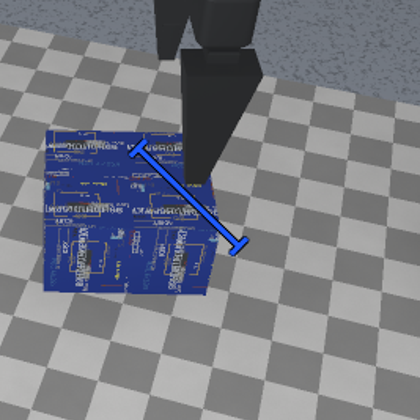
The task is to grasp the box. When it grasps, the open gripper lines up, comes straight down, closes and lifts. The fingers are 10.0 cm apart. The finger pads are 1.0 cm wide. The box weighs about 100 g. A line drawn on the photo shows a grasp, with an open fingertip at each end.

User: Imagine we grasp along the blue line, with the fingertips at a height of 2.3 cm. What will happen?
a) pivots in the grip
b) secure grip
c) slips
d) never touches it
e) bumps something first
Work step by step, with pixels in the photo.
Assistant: Open fingertips: (138, 148) and (238, 246)
Way in: clear.
The fingers overlap it by 3.0 cm from their tips.
They meet a corner or a slope.
That's too steep for friction to hold.
Answer: c
